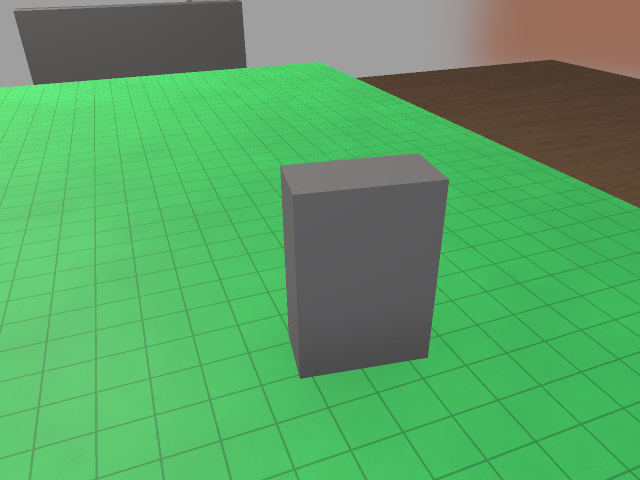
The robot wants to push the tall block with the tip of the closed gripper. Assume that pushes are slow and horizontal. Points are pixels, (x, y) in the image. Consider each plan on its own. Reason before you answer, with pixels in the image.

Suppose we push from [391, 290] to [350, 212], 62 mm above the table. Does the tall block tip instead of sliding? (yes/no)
Center of mass: [358, 267]
The push is 62 mm up, and the edge of the base is 15 mm past the center of mass.
Tipping takes table friction over about 0.2, and most tables have more.
Answer: yes

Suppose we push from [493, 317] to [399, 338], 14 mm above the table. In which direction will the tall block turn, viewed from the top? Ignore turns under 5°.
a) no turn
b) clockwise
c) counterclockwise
Center of mass: [358, 267]
Looking along the push, its line passes 16 mm left of the center of mass.
Pushing on the left turns it clockwise.
Answer: b
